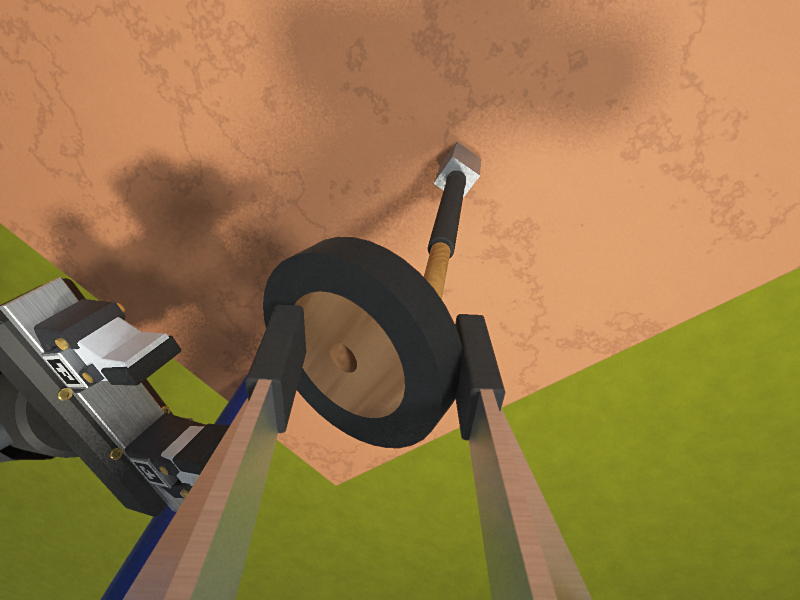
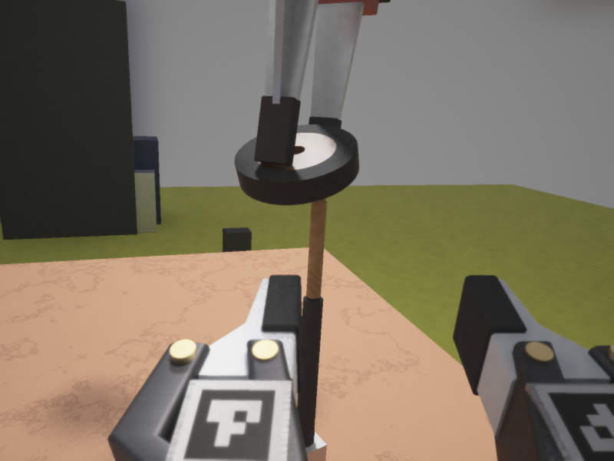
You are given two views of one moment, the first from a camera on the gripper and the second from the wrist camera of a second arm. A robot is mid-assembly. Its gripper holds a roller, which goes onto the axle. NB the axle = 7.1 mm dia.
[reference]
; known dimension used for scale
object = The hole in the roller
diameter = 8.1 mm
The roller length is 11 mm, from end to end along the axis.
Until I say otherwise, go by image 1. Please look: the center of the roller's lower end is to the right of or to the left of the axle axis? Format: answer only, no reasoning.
Left
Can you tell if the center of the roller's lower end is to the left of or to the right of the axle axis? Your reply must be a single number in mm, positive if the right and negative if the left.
-12.6
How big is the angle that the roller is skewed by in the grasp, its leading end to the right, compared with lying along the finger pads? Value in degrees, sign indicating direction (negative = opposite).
+33
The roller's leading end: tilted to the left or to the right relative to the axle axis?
Right
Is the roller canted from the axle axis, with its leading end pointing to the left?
No
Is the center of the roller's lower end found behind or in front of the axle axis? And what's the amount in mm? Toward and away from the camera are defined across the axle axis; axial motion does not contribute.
In front, 2.6 mm
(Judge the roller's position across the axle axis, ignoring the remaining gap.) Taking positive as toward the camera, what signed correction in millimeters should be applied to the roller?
-2.6 mm
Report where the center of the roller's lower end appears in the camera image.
[370, 334]
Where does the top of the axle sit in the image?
[423, 328]
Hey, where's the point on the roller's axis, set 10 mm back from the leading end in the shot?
[345, 355]
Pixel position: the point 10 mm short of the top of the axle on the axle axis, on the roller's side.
[418, 350]
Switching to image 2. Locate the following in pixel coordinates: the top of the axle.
[319, 198]
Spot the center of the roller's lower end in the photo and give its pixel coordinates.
[299, 173]
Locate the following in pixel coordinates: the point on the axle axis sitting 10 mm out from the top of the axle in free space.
[320, 176]
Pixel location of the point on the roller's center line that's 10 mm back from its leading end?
[295, 152]
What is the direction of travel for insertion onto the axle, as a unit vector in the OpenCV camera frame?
[-0.05, 0.96, 0.27]
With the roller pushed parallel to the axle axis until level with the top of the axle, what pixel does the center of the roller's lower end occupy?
[297, 201]
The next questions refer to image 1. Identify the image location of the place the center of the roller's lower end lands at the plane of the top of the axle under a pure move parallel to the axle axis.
[381, 307]
